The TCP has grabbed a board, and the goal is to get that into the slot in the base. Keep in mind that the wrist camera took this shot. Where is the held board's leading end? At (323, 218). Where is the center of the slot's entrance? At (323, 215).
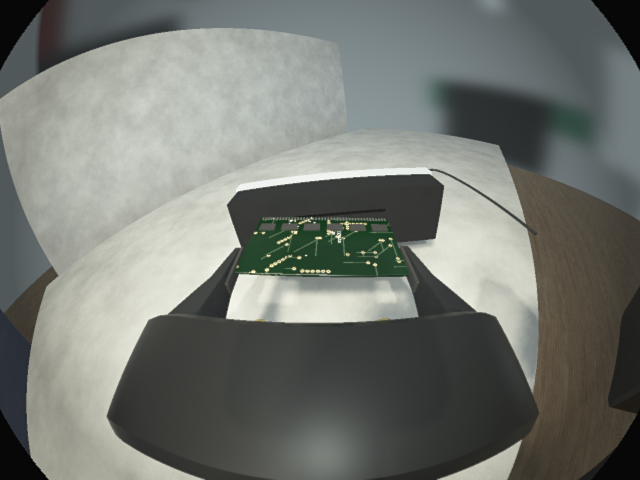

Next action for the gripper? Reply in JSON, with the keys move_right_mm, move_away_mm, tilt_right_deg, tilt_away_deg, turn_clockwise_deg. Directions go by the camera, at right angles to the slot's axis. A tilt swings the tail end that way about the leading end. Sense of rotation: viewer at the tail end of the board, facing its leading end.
{"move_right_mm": 0.0, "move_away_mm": 0.3, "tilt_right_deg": 2, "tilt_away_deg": 0, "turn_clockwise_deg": -6}
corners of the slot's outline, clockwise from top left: (264, 219), (383, 208), (383, 211), (265, 222)
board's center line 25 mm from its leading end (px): (322, 239)
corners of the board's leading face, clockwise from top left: (264, 217), (383, 218), (383, 220), (264, 219)
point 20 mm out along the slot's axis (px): (323, 230)
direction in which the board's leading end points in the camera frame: [0.04, -0.57, 0.82]
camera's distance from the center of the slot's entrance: 15.5 cm
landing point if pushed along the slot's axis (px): (323, 214)
